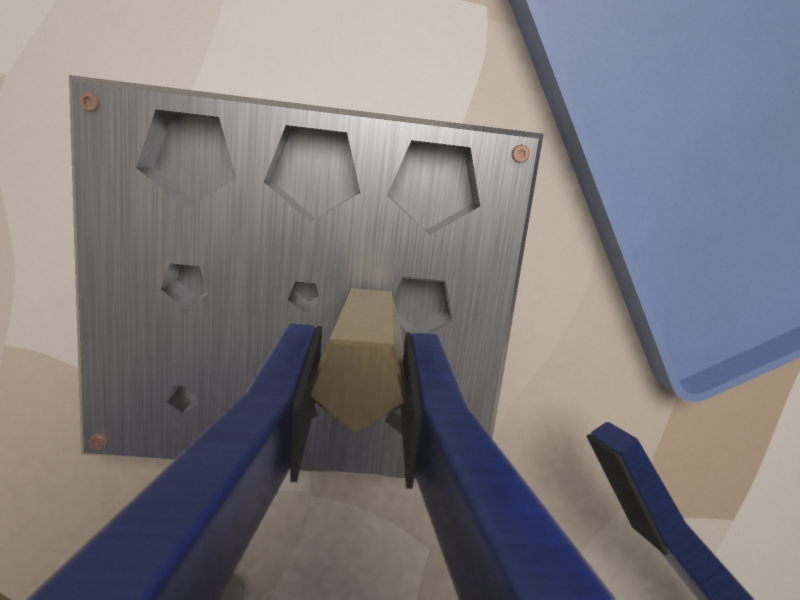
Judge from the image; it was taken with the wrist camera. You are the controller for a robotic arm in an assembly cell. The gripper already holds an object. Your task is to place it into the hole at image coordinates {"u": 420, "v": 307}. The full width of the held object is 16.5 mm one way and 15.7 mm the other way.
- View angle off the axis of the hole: 16°
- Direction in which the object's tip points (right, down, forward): [-0.03, -0.18, 0.98]
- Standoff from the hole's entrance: 3 mm
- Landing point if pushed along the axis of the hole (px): [369, 313]

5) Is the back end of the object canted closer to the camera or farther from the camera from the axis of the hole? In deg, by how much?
4° closer

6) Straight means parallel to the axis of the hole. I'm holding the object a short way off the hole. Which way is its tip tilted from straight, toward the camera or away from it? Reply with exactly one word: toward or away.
away

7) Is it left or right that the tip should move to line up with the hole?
Right

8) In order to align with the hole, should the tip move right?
Yes

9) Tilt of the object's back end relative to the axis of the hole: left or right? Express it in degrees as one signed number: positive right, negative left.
-1

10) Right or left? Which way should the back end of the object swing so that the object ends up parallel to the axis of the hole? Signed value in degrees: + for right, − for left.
+1
